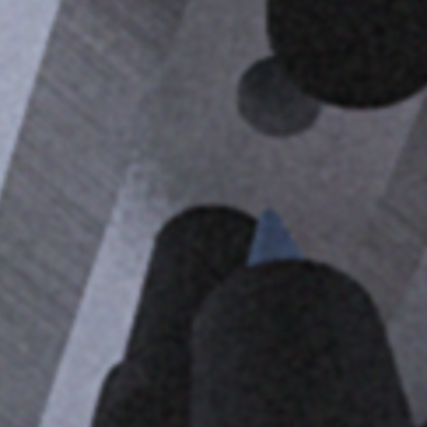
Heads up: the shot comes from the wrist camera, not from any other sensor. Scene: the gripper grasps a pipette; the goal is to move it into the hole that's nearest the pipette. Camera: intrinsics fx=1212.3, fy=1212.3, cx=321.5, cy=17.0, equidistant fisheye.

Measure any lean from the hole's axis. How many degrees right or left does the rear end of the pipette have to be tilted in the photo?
5.1° left.
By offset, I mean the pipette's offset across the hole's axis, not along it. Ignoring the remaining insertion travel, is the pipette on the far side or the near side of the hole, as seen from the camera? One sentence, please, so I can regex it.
It is on the far side.
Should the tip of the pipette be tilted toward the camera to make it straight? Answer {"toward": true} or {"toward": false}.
{"toward": true}
